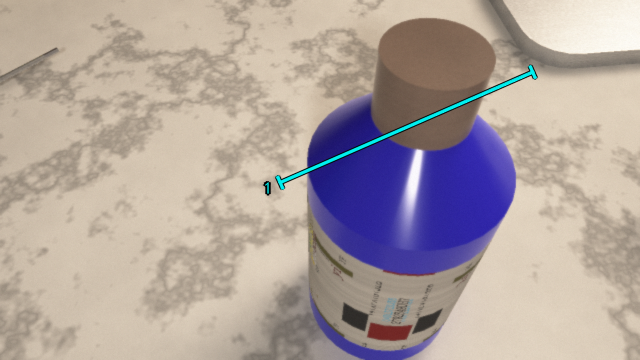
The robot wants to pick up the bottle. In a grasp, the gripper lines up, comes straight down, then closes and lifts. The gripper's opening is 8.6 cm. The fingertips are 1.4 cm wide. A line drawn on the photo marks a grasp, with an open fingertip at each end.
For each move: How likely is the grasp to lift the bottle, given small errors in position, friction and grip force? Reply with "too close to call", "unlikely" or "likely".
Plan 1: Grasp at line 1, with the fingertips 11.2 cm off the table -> likely
